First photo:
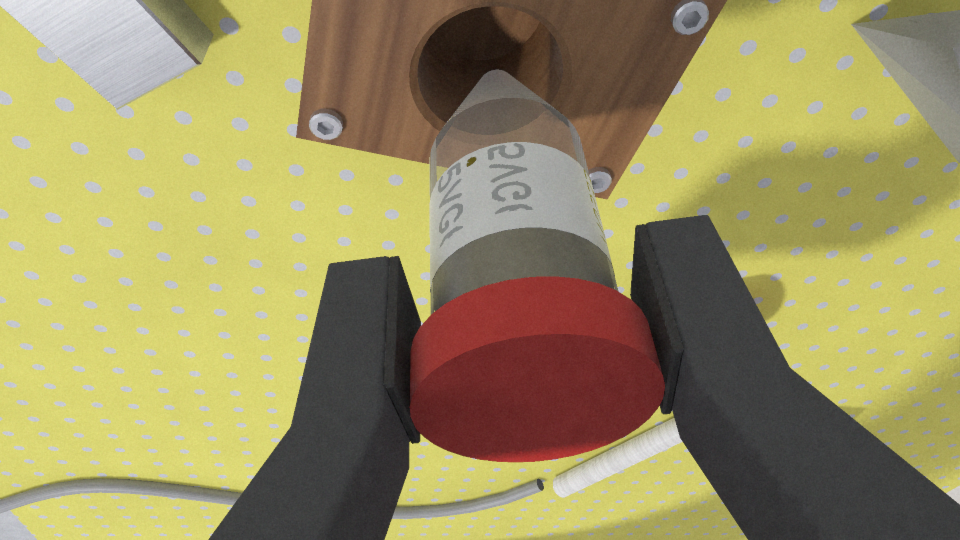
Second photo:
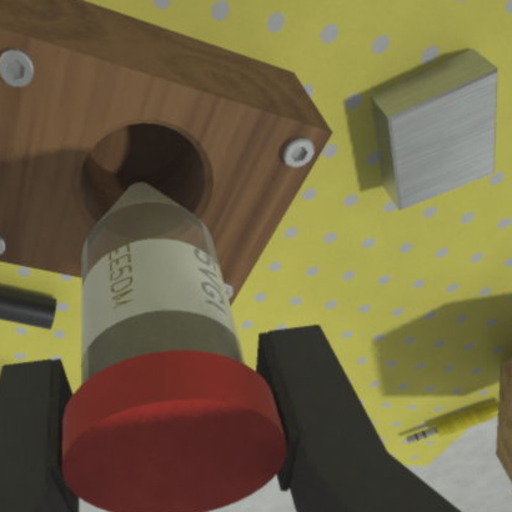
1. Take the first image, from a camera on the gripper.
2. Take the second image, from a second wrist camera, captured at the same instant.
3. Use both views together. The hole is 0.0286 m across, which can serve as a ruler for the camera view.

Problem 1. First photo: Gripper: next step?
It's lined up and straight, so guide it straight in.
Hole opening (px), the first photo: [491, 80]
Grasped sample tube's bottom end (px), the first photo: [496, 84]
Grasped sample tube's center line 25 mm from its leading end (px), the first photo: [507, 169]
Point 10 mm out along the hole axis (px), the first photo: [494, 111]
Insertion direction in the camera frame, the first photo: [-0.07, -0.75, 0.65]
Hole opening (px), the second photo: [143, 189]
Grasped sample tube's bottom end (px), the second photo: [139, 195]
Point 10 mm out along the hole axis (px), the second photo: [146, 214]
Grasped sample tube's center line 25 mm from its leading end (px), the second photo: [148, 266]
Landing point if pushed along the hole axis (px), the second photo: [139, 191]
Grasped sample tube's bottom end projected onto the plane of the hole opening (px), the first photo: [495, 78]
